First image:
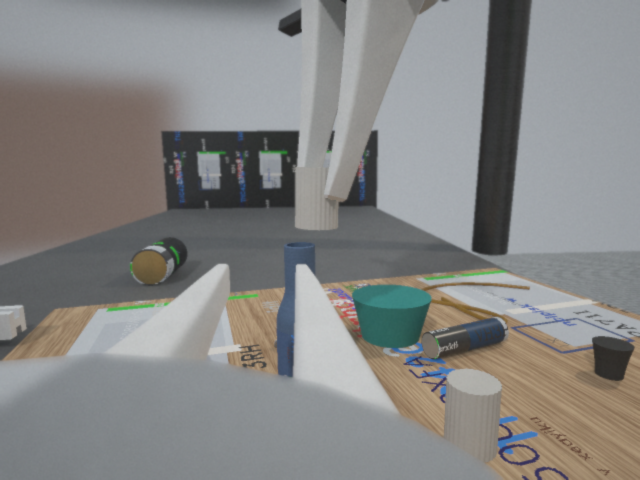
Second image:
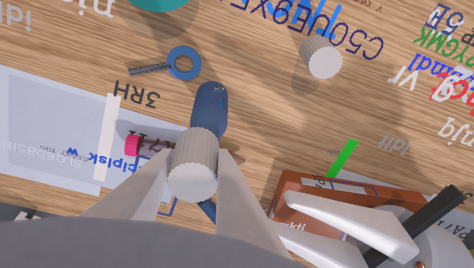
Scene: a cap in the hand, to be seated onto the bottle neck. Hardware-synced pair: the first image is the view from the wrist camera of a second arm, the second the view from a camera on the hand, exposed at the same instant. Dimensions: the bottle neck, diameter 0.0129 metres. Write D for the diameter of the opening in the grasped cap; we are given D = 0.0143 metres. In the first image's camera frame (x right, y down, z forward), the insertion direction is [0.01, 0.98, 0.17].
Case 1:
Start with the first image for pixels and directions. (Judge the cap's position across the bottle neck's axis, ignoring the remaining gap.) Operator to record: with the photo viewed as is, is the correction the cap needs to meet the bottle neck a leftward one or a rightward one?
Leftward
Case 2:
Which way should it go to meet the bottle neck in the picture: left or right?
Left
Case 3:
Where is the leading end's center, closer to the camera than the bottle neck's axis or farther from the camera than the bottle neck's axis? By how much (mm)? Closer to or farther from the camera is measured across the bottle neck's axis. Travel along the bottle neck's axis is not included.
Farther, 7.4 mm
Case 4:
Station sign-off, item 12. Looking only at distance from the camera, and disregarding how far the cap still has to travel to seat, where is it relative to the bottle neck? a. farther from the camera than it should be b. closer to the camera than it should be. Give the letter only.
a
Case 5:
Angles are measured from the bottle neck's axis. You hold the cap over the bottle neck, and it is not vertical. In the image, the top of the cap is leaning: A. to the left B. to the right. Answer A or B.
B
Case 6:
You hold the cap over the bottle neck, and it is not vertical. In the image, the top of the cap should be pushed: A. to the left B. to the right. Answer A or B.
A
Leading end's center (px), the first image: (316,226)
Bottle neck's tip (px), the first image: (299,244)
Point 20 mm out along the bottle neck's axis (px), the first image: (298,196)
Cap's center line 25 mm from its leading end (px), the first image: (317,167)
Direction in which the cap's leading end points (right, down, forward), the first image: [-0.02, 0.98, 0.18]
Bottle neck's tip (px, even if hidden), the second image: (204,156)
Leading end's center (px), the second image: (197,145)
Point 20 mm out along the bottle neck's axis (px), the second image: (200,185)
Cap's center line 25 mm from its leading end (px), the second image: (192,183)
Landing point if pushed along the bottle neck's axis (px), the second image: (199,137)
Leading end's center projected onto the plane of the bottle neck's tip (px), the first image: (316,241)
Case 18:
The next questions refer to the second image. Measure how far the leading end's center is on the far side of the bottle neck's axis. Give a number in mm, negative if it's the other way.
-9.7
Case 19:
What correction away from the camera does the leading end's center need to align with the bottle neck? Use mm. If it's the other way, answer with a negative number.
9.7
